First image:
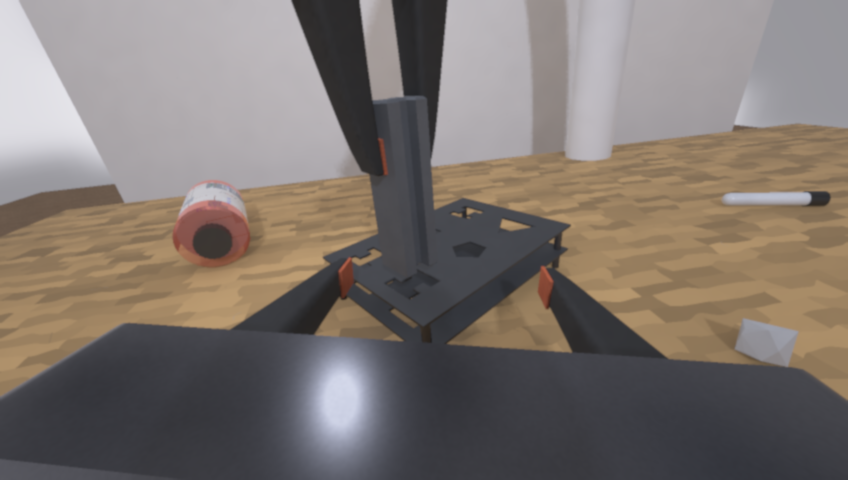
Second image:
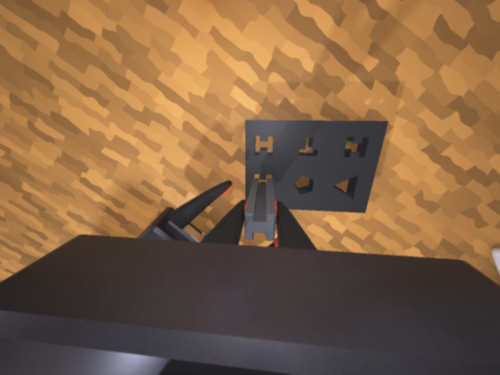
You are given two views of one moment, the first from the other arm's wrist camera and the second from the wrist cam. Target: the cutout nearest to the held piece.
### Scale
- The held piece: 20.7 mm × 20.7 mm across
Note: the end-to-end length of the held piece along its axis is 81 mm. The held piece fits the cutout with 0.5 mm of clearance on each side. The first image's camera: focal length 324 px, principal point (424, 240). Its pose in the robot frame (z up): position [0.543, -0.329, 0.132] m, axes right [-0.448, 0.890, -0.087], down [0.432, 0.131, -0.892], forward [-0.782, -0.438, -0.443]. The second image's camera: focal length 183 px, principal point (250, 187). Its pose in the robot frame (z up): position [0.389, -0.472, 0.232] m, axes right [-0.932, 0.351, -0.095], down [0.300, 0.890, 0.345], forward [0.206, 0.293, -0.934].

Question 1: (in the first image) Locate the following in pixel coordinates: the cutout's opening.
(412, 281)
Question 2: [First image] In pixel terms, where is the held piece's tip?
(410, 264)
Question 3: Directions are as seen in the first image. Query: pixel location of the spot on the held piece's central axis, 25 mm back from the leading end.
(405, 221)
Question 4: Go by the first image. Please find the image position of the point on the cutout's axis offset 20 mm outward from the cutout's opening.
(408, 249)
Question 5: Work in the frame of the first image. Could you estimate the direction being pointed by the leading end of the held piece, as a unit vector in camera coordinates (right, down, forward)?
[0.08, 0.90, 0.44]
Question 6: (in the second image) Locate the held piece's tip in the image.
(262, 187)
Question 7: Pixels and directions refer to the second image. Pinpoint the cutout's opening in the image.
(262, 183)
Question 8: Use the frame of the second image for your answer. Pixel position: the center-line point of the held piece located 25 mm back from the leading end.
(261, 195)
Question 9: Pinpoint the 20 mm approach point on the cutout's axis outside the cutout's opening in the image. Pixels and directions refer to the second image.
(261, 189)
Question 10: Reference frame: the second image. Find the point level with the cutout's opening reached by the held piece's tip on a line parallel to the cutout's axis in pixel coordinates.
(262, 183)
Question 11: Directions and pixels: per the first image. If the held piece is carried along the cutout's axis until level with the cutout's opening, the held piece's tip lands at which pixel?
(412, 281)
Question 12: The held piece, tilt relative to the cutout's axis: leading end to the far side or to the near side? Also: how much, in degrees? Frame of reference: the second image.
0°
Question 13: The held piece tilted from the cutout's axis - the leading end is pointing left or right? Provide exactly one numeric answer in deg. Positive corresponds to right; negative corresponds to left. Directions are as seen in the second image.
-1
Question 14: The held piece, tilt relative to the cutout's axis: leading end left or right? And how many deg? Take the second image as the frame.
1° left
